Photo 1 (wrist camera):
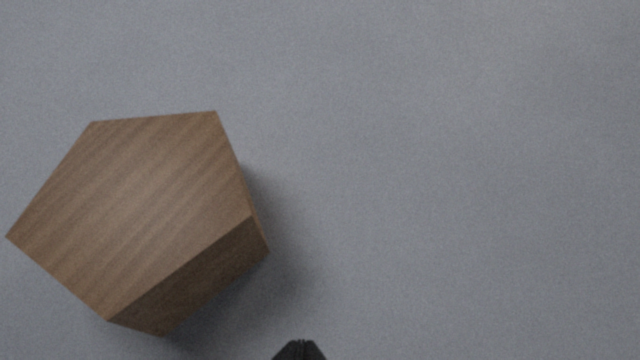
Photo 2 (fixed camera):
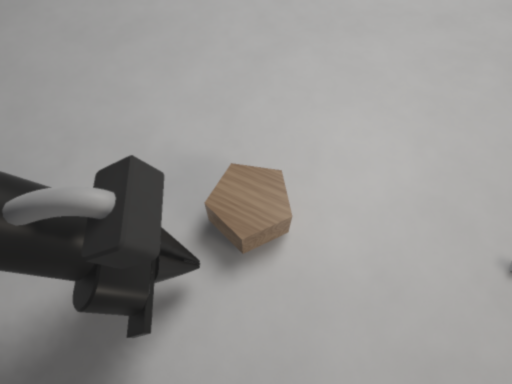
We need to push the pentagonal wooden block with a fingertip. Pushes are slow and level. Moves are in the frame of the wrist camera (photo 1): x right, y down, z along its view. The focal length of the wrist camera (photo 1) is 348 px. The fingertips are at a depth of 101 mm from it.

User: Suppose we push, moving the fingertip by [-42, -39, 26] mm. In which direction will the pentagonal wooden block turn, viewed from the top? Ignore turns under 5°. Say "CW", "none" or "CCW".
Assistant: CCW

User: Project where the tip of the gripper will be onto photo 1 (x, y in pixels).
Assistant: [191, 213]

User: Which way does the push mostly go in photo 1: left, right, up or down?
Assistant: up

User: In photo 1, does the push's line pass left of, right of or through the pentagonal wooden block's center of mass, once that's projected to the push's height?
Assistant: Right of it

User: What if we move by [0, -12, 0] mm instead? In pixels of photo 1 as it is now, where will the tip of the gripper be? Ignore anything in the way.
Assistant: [302, 314]

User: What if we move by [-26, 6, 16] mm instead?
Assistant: [228, 348]

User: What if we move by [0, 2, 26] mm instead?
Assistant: [306, 324]
